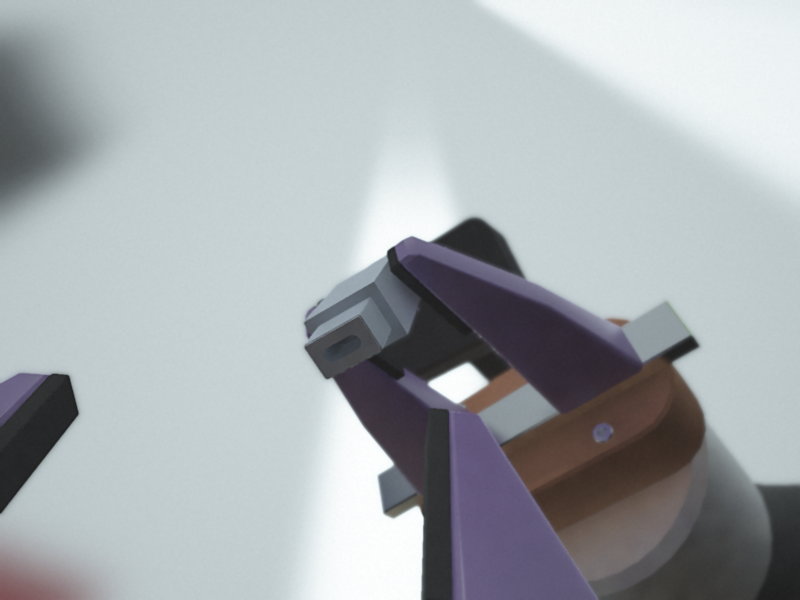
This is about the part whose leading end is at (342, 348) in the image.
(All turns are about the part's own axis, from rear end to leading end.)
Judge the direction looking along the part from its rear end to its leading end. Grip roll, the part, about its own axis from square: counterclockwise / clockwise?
Counterclockwise
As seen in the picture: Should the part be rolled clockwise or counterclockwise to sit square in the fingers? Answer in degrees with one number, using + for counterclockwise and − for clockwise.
6
